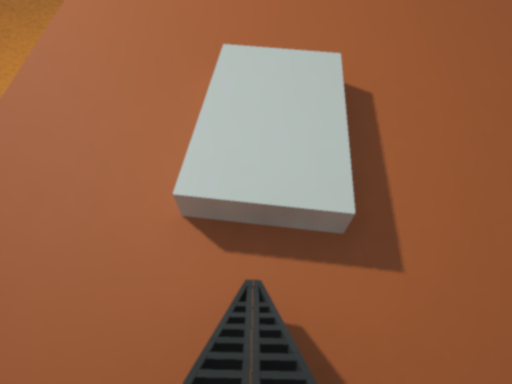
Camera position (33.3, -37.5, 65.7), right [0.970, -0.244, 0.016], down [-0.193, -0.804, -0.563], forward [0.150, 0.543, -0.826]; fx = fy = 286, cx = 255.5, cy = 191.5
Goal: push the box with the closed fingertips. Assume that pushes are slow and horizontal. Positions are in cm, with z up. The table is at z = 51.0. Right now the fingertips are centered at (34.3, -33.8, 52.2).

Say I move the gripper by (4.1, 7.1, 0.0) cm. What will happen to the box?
It slides, and turns counterclockwise by about 10° (seen from above).

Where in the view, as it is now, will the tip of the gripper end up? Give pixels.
(290, 159)

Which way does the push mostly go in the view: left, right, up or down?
up

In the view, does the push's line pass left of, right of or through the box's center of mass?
Right of it
